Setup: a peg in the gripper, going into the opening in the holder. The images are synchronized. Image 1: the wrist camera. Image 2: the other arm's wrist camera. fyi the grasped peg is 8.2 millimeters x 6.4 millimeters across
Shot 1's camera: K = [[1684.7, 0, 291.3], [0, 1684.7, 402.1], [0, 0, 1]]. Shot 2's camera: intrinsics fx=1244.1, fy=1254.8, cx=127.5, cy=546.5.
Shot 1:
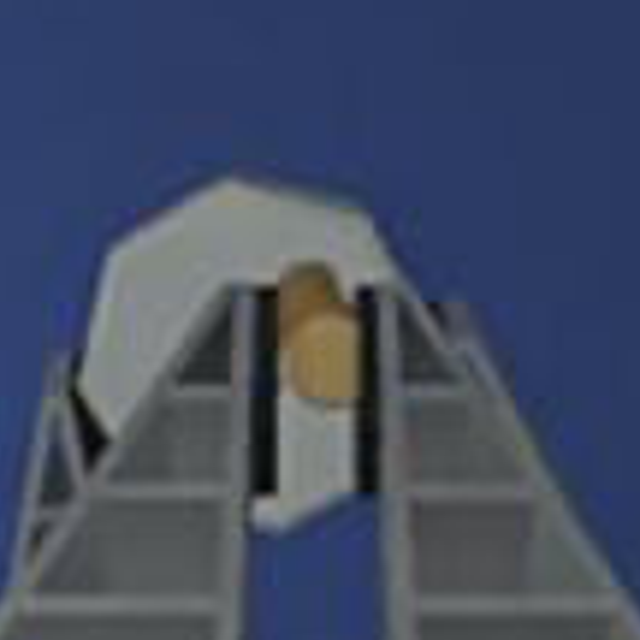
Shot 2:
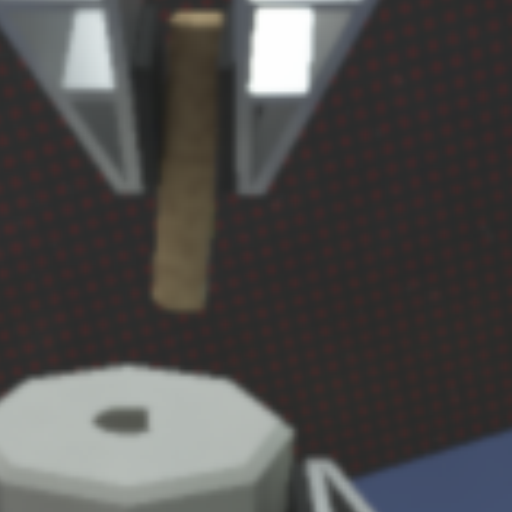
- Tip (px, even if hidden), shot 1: (309, 298)
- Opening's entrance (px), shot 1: (255, 364)
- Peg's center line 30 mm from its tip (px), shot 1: (329, 357)
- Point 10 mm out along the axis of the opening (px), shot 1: (253, 383)
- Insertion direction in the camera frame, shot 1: [0.00, -0.23, 0.97]
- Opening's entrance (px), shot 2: (128, 419)
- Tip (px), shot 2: (185, 302)
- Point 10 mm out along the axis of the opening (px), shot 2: (128, 342)
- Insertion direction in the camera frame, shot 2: [0.00, 0.88, 0.48]
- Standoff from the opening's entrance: 12 mm
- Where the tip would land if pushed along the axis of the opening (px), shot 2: (183, 393)
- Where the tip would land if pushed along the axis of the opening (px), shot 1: (308, 279)
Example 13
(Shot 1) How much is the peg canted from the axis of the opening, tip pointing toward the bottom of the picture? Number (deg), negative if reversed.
0
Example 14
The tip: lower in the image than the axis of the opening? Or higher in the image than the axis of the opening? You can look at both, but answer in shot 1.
Higher
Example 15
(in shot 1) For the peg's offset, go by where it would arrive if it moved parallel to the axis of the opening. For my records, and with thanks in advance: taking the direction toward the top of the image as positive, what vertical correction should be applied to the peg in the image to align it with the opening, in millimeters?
-10 mm
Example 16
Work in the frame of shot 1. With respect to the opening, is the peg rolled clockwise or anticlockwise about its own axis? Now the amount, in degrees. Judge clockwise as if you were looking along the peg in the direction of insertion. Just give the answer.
Clockwise, 8°
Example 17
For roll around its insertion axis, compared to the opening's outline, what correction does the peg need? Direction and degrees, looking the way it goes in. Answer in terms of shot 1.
Counterclockwise 8°
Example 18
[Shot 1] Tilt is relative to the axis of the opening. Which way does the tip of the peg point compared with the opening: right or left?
Left
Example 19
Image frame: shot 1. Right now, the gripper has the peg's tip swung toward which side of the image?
Left
